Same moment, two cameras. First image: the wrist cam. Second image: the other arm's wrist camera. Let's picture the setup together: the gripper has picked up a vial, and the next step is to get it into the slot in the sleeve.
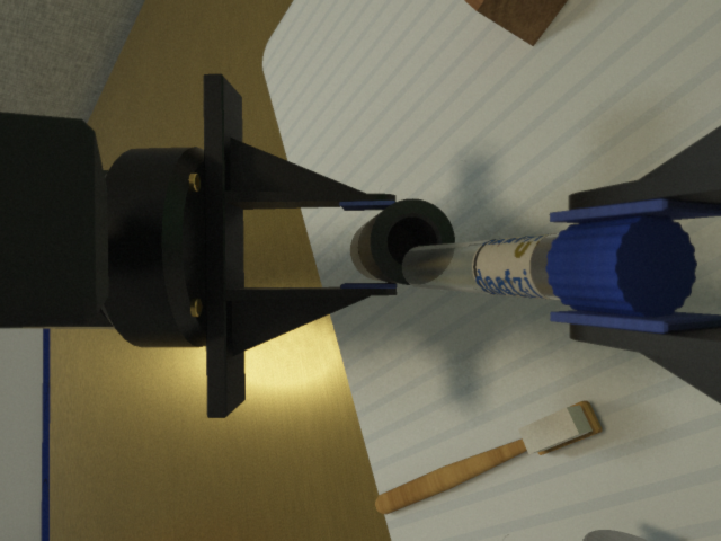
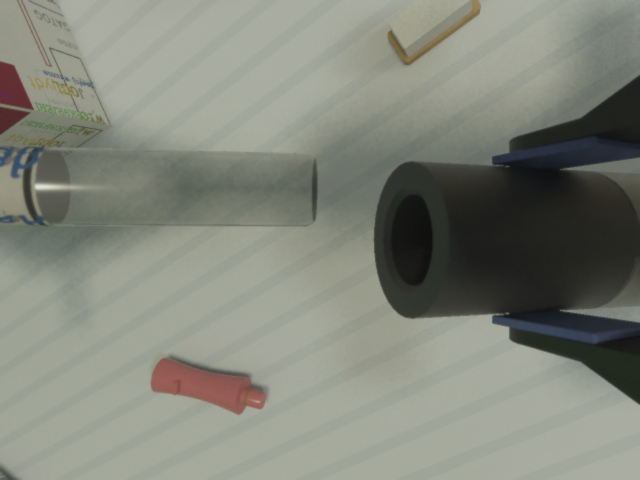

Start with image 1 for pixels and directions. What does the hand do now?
Tilt the vial's tail end 12° left, pivoting on its tip. Shift the vial 1.3 mm right and 6.7 mm up in the image. Then push it straight in.
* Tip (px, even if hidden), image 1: (419, 267)
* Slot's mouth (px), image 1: (413, 242)
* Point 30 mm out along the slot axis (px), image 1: (441, 234)
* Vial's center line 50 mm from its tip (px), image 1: (557, 266)
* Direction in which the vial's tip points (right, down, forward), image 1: [-0.31, 0.00, 0.95]
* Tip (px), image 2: (314, 190)
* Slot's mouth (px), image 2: (405, 240)
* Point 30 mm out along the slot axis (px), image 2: (195, 240)
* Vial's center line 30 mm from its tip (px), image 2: (83, 187)
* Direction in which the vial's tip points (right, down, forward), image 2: [1.00, 0.00, 0.10]
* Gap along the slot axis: 14.4 mm
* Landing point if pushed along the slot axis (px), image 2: (410, 193)
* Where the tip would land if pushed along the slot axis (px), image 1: (408, 267)

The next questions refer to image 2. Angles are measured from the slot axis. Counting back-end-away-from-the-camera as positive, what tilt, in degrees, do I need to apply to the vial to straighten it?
-12 degrees

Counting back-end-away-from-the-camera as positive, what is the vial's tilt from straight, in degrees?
12 degrees
